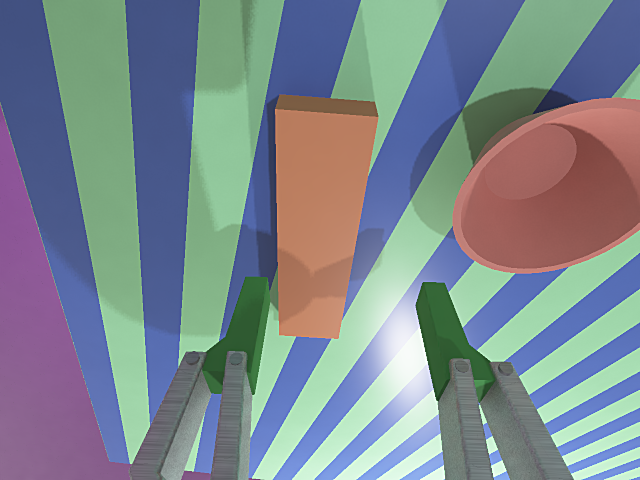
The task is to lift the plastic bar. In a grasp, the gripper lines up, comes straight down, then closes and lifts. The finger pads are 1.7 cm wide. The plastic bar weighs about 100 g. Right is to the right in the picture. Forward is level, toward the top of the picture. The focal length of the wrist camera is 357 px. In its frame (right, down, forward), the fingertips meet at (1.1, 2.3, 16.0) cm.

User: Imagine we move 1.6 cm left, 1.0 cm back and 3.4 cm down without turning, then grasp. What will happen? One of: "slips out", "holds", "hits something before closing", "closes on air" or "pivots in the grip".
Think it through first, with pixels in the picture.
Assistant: Open fingertips: (249, 252) and (373, 256)
Their height above the table: 2.1 cm
Way in: clear.
Between the pads: nothing. They close 0.4 cm short of it.
Answer: closes on air

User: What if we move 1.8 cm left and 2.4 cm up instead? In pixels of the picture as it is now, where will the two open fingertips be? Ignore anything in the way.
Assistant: (216, 335) and (383, 340)
